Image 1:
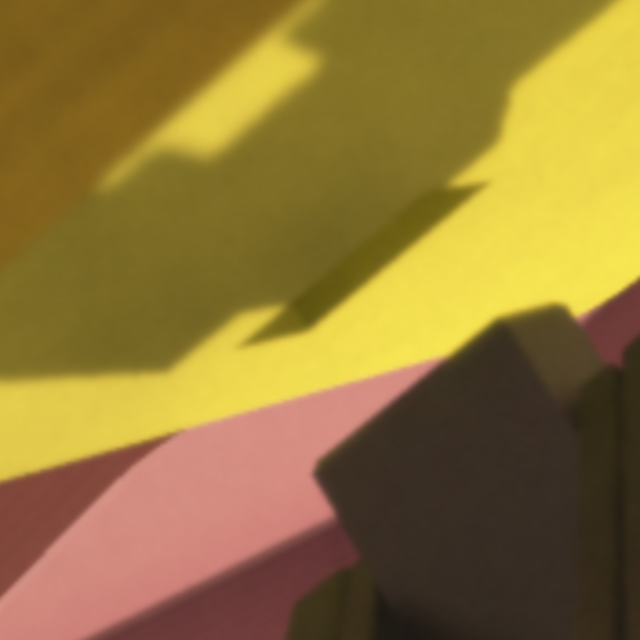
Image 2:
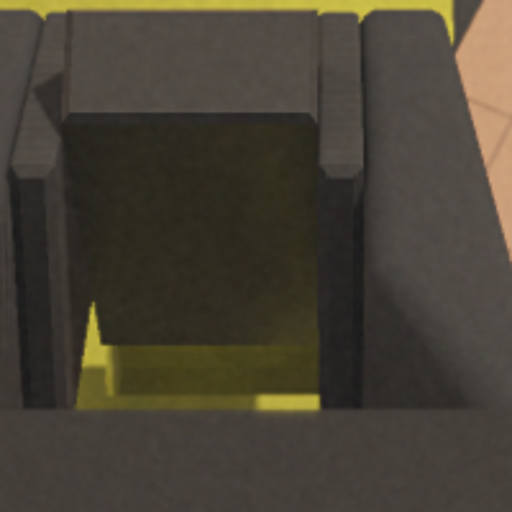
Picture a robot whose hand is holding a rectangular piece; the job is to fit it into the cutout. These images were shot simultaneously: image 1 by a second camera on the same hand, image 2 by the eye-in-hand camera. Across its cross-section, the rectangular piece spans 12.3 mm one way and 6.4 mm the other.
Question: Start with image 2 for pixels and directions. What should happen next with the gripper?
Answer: It's lined up and straight, so slide it straight in.

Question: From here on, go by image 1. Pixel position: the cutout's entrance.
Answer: (364, 264)

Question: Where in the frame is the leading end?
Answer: (435, 380)

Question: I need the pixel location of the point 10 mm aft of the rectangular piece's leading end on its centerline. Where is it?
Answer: (554, 571)

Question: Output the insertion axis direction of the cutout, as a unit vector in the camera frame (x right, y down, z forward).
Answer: [-0.55, -0.77, 0.33]

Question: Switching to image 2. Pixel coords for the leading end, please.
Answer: (211, 297)

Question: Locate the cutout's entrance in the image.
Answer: (214, 343)

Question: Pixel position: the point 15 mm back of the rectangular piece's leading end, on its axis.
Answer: (200, 175)

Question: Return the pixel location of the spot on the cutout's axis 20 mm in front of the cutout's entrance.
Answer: (200, 187)

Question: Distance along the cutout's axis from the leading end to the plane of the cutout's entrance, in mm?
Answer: 6 mm

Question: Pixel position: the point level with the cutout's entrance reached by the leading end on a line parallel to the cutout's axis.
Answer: (215, 342)

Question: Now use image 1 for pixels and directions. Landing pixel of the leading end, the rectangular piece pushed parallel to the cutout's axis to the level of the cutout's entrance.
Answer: (363, 265)
